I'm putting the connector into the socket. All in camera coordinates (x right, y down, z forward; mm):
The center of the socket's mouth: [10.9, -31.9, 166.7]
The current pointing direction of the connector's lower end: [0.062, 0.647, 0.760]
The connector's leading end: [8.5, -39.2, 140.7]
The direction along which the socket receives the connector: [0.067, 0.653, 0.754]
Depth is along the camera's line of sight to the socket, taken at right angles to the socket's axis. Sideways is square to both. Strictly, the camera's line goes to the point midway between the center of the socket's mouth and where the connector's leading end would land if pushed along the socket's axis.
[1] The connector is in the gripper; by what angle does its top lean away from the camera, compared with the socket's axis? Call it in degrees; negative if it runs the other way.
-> 0
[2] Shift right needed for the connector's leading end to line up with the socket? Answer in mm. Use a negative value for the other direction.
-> +0.4
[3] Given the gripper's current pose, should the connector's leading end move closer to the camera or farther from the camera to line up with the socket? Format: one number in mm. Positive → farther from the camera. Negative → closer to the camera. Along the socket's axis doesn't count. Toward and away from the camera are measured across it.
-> +11.6
